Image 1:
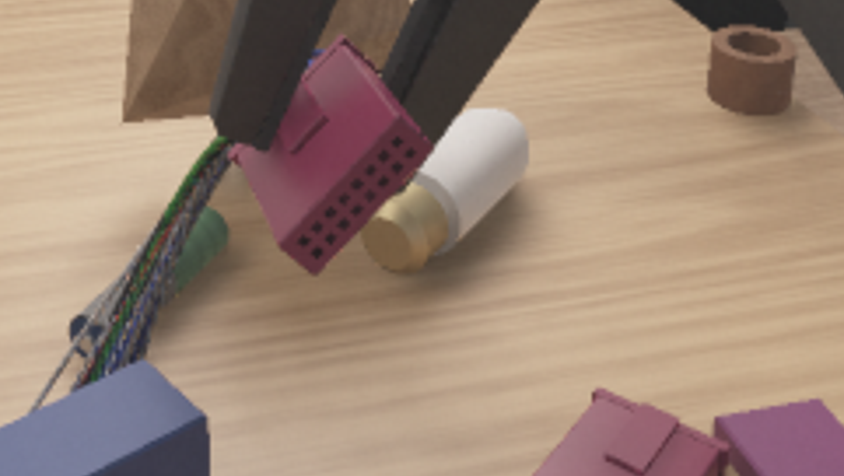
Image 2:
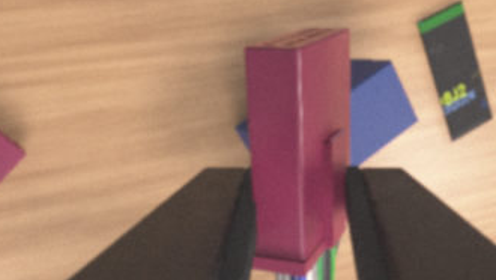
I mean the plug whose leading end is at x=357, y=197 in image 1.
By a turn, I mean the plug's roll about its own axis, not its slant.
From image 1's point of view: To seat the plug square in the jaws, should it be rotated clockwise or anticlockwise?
Anticlockwise
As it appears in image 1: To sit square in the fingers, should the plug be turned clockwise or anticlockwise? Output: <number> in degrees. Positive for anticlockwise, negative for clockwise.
+20
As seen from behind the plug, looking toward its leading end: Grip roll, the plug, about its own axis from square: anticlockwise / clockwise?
Anticlockwise
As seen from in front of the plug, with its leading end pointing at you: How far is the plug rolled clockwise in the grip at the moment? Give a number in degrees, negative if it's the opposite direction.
+20
